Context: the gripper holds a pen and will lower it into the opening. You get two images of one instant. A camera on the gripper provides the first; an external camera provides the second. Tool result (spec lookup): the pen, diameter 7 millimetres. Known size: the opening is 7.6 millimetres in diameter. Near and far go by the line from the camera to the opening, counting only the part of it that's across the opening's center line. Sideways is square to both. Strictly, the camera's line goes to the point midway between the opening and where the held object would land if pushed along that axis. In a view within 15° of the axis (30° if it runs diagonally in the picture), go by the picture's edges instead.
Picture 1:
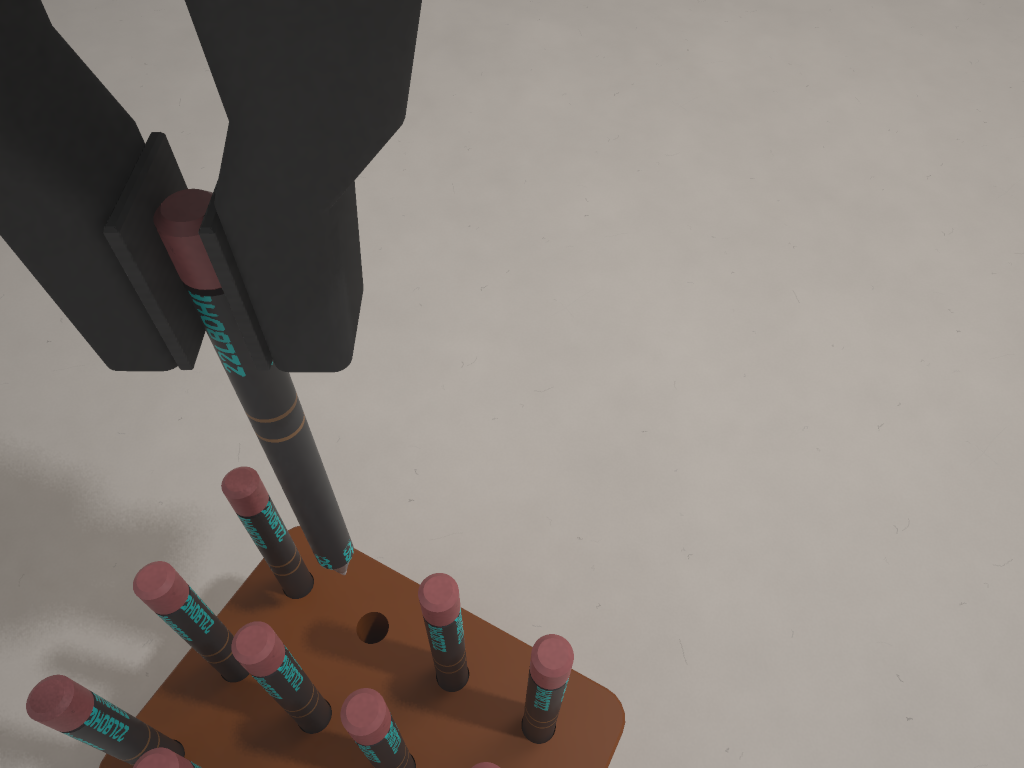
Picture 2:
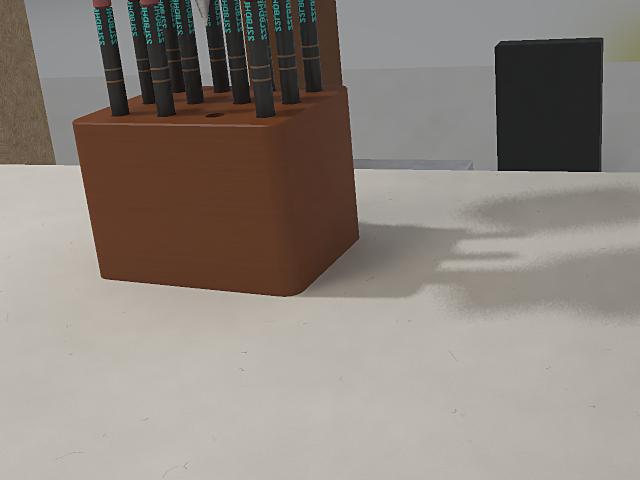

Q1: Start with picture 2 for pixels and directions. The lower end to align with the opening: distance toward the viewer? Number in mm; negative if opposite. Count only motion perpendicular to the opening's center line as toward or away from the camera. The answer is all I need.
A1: 0.6
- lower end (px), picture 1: (344, 573)
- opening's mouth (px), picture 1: (372, 627)
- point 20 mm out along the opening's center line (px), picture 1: (359, 596)
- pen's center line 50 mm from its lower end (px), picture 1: (285, 435)
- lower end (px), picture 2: (205, 25)
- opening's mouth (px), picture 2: (215, 115)
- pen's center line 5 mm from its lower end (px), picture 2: (204, 11)
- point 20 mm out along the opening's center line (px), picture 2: (208, 63)
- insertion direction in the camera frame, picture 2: [0.09, 0.93, 0.34]
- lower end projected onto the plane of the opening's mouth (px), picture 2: (217, 114)
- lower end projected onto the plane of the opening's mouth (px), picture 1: (368, 630)
